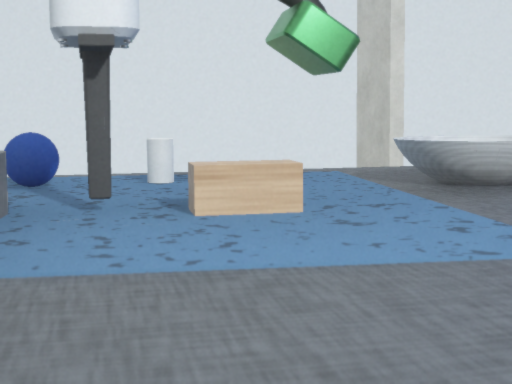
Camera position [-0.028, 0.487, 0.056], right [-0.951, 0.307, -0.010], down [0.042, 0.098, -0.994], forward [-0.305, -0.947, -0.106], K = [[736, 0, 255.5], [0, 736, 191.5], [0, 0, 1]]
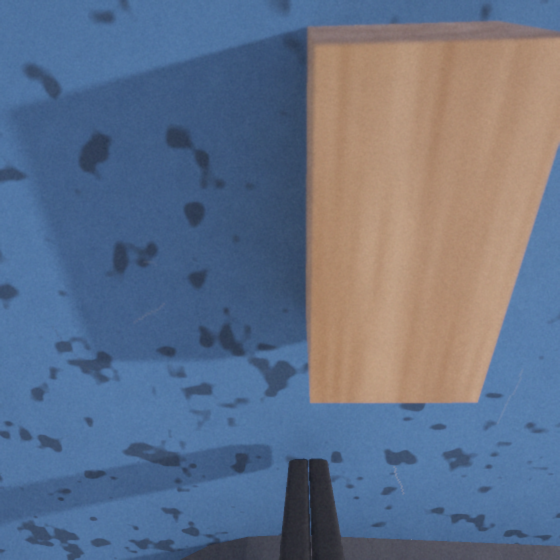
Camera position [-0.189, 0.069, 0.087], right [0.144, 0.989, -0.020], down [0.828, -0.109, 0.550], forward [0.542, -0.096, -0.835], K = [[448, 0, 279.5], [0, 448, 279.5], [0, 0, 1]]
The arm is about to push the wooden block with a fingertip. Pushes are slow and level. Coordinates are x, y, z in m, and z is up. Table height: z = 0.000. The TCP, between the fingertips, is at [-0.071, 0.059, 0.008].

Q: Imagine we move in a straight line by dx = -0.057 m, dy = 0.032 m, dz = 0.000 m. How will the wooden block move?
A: It slides, and turns counterclockwise by about 10° (seen from above).
